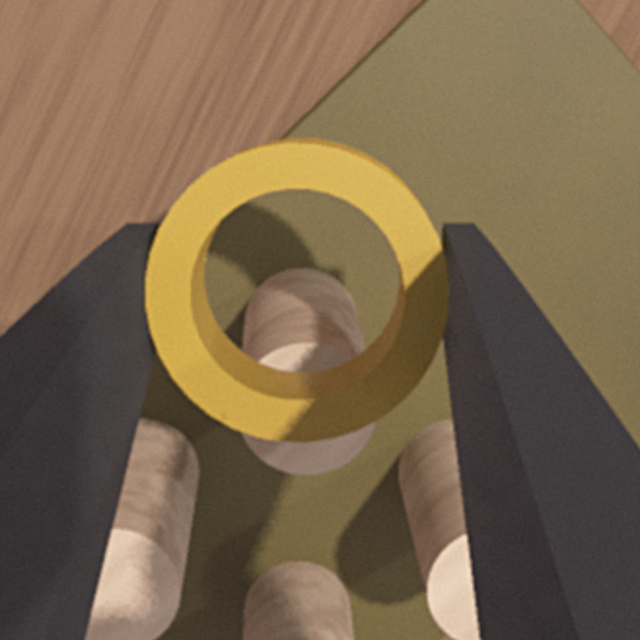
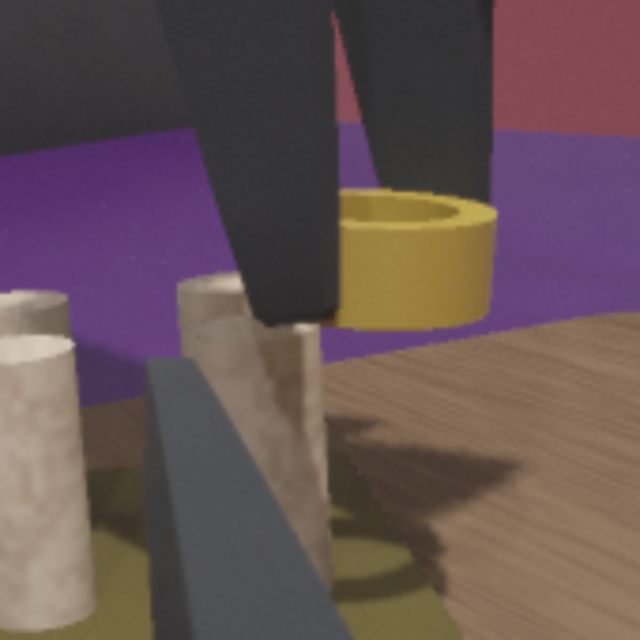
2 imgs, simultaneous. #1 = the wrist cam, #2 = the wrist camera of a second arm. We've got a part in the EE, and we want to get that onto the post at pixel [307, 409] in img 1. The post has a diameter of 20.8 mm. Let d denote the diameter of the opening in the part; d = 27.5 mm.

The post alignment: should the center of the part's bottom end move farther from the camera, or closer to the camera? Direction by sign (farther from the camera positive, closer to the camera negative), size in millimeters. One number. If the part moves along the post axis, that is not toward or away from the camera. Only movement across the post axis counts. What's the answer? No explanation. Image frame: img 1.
+21.6
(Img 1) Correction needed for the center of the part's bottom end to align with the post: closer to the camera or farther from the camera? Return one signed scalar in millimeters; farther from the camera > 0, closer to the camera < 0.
+21.6
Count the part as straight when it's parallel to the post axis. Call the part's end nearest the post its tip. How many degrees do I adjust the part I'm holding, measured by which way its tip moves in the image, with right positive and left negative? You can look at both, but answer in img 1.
-3°
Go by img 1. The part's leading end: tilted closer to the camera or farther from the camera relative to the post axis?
farther
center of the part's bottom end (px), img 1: x=301, y=276
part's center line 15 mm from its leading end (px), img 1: x=297, y=295
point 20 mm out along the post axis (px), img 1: x=311, y=461
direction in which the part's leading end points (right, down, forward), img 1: [0.00, -0.16, 0.99]
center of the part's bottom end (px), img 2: x=366, y=304
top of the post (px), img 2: x=257, y=326
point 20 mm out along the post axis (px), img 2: x=250, y=209
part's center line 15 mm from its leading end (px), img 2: x=372, y=211
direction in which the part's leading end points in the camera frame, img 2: [-0.01, 0.96, 0.29]
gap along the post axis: 5.1 mm
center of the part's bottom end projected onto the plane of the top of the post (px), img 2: x=367, y=335
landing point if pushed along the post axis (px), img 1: x=301, y=268
